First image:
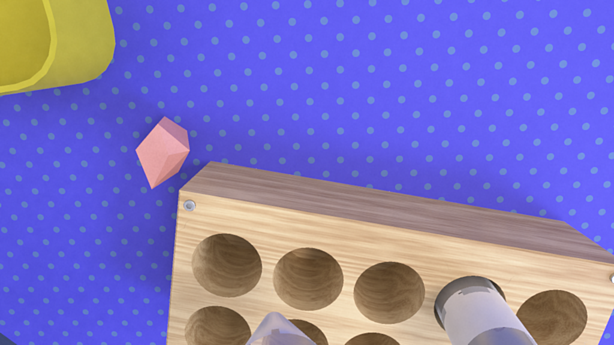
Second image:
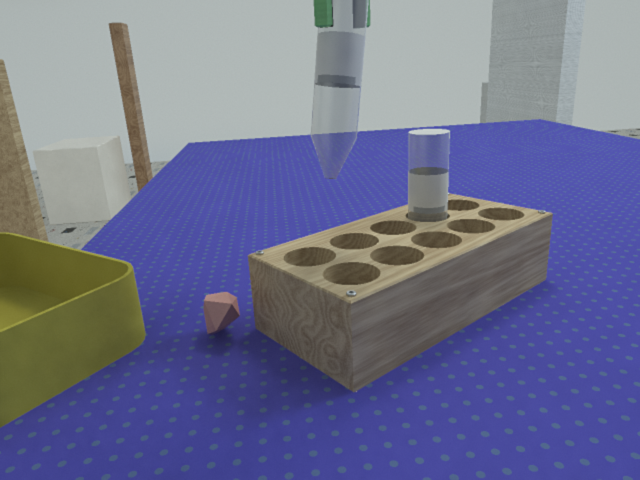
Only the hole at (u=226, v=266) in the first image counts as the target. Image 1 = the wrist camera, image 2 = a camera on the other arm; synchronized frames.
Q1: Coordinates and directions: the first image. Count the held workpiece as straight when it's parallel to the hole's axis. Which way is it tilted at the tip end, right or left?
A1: left

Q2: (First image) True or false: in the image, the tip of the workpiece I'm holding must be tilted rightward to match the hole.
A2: True

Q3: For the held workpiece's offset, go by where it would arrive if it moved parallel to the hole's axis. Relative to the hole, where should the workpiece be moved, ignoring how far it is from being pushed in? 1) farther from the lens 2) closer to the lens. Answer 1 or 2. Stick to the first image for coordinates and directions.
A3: 1

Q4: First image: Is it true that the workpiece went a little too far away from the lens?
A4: No

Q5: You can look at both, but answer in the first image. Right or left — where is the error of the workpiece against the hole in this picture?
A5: Right
